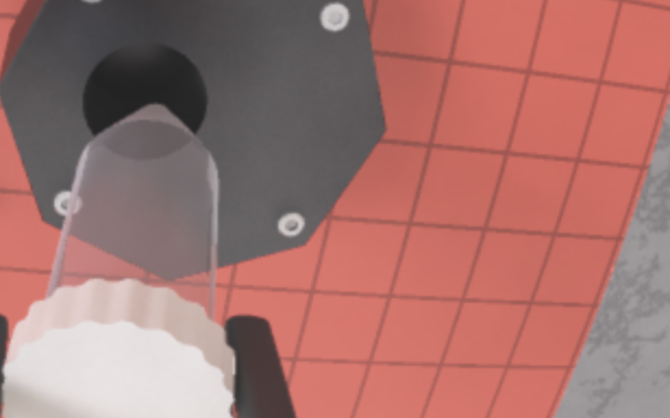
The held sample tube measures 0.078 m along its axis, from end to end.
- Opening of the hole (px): x=145, y=102
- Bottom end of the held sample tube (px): x=155, y=117
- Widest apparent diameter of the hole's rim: 125 px
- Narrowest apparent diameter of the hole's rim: 116 px
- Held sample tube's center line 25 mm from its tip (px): x=146, y=188
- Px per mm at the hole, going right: 4.8
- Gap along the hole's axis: 9.0 mm
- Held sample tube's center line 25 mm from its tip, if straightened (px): x=165, y=172
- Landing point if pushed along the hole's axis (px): x=152, y=101
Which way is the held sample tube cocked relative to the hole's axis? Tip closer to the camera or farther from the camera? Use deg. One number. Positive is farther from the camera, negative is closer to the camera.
-6.3
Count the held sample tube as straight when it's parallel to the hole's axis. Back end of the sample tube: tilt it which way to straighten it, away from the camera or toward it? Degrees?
Toward the camera, 6.3°
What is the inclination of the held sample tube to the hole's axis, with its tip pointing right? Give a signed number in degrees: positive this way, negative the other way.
8.9
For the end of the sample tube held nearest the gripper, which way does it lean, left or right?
left
